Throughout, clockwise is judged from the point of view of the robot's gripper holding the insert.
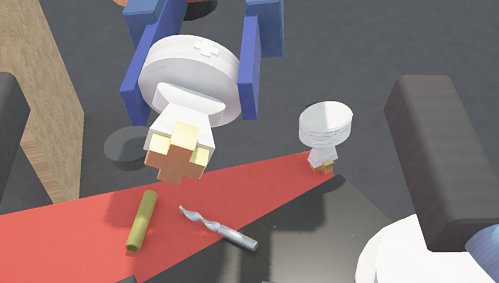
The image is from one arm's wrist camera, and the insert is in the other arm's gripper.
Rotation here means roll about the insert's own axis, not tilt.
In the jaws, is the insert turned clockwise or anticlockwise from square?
anticlockwise
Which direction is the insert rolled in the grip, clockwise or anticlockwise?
anticlockwise
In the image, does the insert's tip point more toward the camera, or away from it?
toward
